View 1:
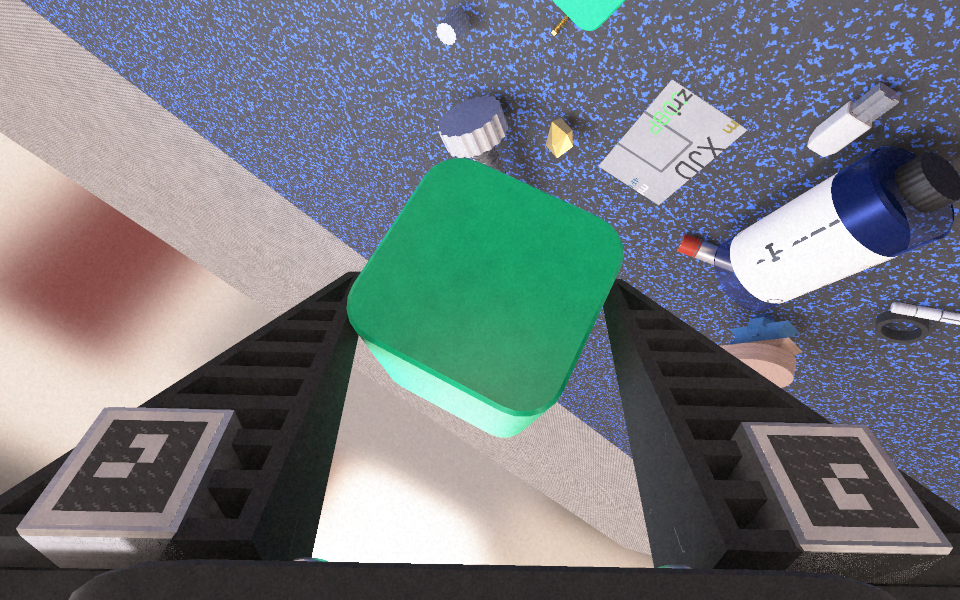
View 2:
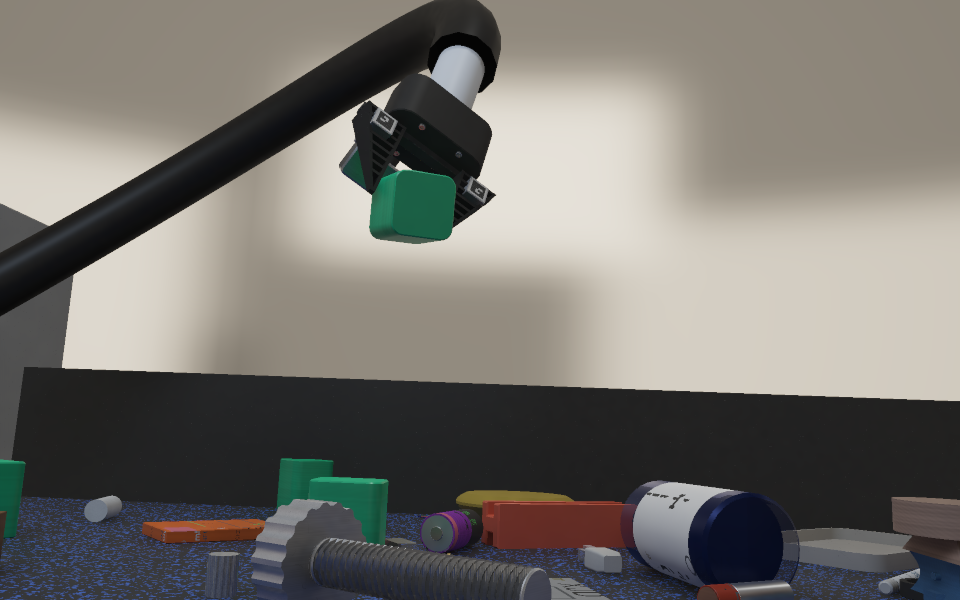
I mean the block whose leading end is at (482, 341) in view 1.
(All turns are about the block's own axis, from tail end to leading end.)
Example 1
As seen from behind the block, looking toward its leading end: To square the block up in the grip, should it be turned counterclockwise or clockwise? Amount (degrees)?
Counterclockwise, 26°
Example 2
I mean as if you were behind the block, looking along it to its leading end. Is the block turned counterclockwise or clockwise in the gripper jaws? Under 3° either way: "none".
Clockwise
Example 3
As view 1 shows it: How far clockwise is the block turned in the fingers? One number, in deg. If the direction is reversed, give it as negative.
26
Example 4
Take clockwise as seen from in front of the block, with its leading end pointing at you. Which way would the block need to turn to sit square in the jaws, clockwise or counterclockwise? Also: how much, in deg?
Clockwise, 26°
